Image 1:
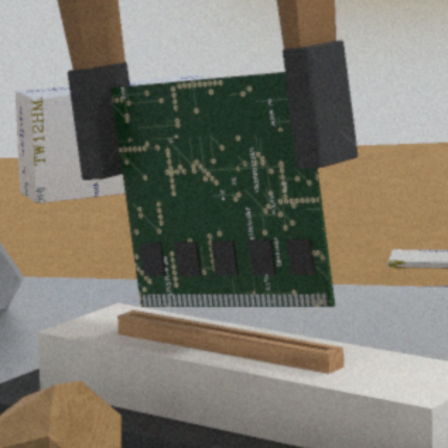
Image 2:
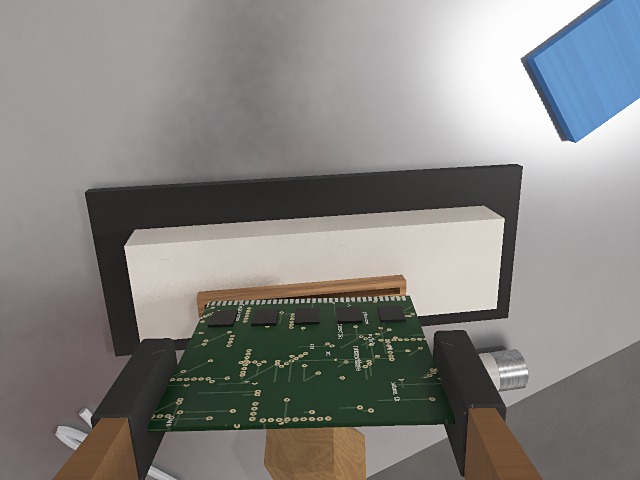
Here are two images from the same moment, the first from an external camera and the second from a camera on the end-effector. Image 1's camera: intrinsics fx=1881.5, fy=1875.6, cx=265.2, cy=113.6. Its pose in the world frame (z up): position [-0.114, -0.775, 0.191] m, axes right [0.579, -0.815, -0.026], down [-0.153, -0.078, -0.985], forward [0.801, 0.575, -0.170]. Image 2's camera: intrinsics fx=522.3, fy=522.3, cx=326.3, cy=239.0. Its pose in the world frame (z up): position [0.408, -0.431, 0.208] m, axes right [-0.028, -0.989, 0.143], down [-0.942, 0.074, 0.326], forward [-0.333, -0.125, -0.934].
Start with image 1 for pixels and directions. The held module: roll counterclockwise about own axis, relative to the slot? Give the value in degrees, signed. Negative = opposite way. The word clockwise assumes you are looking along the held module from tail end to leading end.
0.0
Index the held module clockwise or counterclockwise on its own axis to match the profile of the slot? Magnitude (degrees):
0.0°
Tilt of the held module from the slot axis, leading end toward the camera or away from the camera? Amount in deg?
Toward, 5.6°
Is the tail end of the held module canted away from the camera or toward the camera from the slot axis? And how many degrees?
Away, 5.6°
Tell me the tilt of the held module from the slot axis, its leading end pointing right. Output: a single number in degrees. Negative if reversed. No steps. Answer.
5.8
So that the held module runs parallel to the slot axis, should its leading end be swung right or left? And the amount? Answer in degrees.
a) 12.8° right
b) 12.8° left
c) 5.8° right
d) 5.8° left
d
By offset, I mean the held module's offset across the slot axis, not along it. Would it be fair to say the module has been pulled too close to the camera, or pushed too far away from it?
pushed
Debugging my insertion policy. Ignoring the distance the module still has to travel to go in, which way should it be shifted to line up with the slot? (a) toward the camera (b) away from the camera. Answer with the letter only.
a
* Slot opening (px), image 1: (226, 330)
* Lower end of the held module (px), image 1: (234, 306)
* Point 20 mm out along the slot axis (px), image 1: (224, 266)
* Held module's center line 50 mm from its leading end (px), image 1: (212, 143)
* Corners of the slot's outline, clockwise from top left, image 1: (129, 315), (135, 313), (330, 347), (325, 350)
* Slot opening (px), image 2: (304, 299)
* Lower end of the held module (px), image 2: (309, 300)
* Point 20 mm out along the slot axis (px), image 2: (310, 324)
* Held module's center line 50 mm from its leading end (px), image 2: (304, 379)
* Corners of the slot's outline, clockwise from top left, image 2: (205, 304), (399, 287), (398, 294), (206, 311)
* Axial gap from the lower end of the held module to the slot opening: 7.0 mm
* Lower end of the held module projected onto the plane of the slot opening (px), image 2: (307, 292)
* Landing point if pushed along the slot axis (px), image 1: (235, 329)
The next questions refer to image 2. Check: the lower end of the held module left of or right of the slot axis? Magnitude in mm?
Right, 1.6 mm
